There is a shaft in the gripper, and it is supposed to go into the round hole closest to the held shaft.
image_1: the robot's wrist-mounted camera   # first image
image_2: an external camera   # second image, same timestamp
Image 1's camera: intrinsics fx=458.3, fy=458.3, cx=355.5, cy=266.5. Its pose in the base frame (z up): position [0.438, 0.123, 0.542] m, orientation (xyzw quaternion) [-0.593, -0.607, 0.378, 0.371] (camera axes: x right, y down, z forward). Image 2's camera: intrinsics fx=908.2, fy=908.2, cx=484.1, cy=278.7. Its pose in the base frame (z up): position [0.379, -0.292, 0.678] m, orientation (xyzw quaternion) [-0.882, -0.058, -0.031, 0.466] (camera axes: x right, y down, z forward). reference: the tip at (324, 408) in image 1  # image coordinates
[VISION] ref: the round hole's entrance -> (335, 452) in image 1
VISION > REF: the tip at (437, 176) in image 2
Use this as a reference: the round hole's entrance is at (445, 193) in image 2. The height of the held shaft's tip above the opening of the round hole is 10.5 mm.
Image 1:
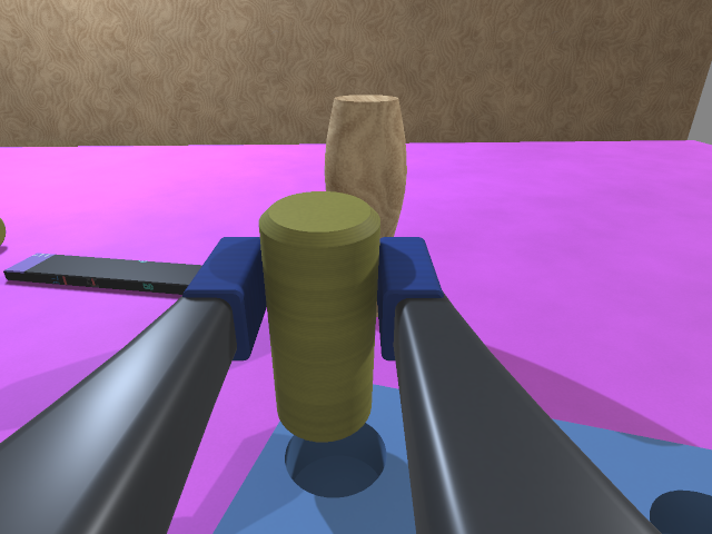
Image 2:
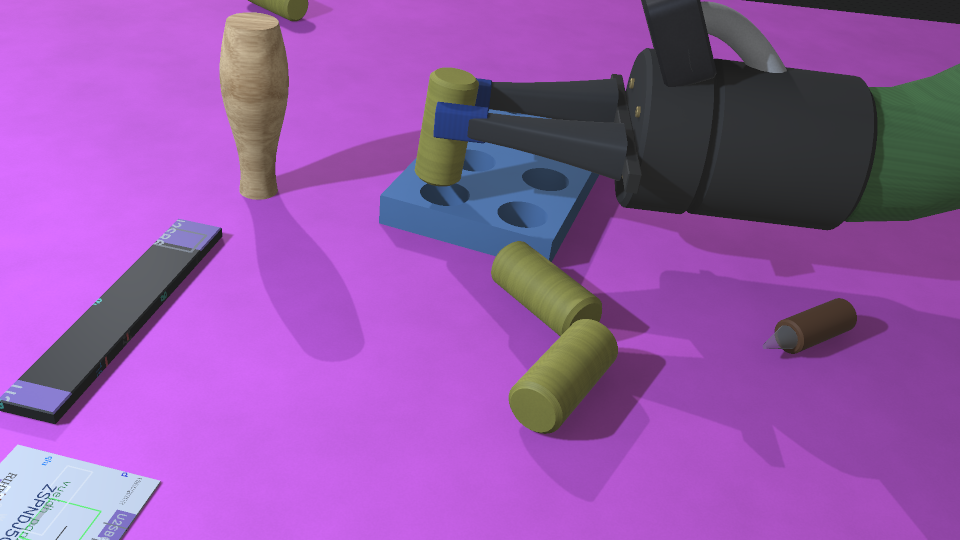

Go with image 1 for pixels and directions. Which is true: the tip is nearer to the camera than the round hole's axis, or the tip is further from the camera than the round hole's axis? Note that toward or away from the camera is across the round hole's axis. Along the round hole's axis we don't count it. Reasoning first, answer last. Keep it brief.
Image 1: tip at (324, 408), round hole at (335, 452)
Image 2: tip at (437, 176), round hole at (445, 193)
Let g be the gap along the axis, d the offset away from image 1's camera, and s the offset to the right in image 1
s ≈ -2.5 mm
In image 1 it looks 10.5 mm out along the axis: 0.67 g + 0.74 d + 0.01 s = 10.5
In image 2 it looks -4.7 mm across the axis (right is positive): -1.0 d - 0.03 s = -4.7
Solving: g = 10.4 mm, d = 4.8 mm
=> further
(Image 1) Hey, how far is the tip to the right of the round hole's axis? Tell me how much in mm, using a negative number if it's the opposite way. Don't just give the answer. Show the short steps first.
Tip at (324, 408), round hole at (335, 452)
Gap along the axis ≈ 10.5 mm
Pushed straight in, it lands at (325, 438)
Its miss has a component of 9.5 px to the left
Scale that way ≈ 3.88 px/mm
Offset = 9.5 / 3.88 = 2.4 mm
=> -2.4
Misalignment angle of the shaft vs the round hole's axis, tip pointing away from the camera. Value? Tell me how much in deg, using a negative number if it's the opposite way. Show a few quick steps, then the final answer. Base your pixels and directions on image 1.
If it were straight, the shaft would be seen about 47° from end-on
It's seen about 42° from end-on
Its upper end leans 47 - 42 = 5° nearer to the camera, so its tip points further from the camera
=> +5
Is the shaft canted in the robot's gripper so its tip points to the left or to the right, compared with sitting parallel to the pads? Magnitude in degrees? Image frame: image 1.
1° left
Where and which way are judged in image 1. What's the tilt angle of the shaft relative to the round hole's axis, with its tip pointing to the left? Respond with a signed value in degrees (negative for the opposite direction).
+1
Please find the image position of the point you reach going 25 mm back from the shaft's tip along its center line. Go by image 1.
(322, 330)
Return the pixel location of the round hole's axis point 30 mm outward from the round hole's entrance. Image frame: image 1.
(333, 356)
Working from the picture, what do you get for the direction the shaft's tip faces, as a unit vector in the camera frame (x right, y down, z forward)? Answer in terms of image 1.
[-0.02, 0.86, 0.51]
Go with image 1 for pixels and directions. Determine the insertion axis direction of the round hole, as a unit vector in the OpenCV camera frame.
[0.00, 0.90, 0.44]
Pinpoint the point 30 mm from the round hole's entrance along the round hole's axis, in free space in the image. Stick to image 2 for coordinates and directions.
(450, 140)
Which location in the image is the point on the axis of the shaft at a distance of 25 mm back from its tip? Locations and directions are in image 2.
(445, 132)
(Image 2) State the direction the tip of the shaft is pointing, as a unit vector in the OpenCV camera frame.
[-0.18, 0.82, 0.55]
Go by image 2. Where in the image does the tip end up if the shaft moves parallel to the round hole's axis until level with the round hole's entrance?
(435, 194)
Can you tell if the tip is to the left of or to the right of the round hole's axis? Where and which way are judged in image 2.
left
